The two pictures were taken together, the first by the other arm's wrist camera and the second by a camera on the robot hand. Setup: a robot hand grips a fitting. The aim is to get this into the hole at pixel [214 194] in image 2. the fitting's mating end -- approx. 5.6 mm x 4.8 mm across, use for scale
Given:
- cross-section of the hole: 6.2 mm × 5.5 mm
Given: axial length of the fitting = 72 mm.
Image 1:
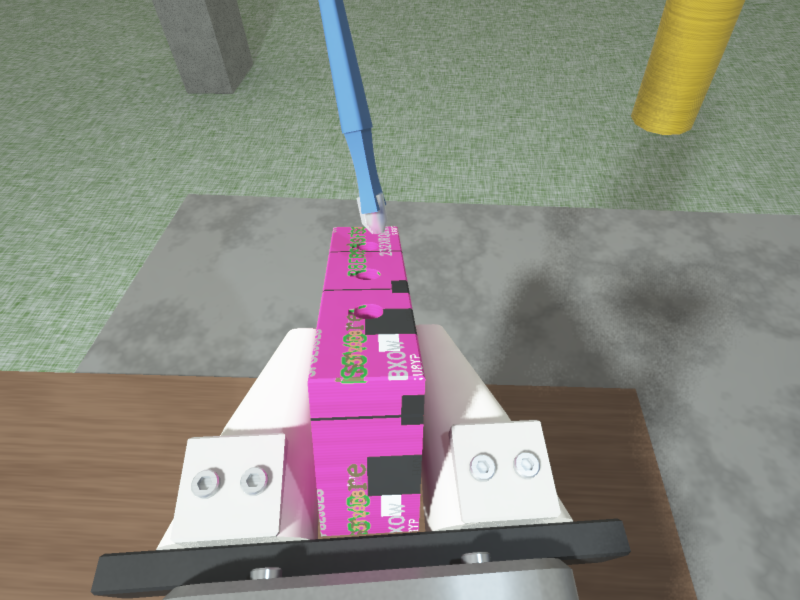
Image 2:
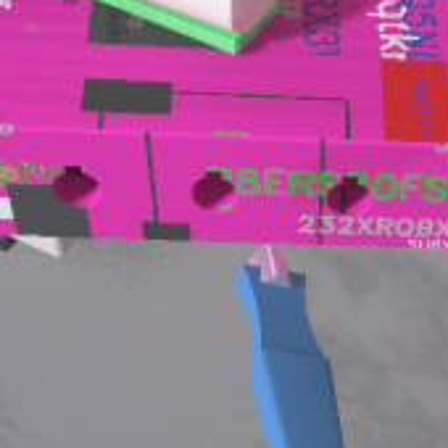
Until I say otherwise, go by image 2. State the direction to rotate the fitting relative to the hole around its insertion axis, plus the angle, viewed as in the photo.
counterclockwise, 16°
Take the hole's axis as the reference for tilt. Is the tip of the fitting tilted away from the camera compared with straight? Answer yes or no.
yes
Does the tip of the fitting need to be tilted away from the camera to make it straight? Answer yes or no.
no
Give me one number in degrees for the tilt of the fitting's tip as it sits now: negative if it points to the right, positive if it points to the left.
+8°
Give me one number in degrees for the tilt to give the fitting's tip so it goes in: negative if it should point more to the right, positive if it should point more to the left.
-8°
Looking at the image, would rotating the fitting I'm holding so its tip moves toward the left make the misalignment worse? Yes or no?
Yes
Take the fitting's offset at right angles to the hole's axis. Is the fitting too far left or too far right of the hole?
right
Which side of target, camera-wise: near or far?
Far.
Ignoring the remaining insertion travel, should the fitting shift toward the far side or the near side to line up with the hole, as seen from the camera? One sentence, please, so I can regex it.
It should shift toward the near side.
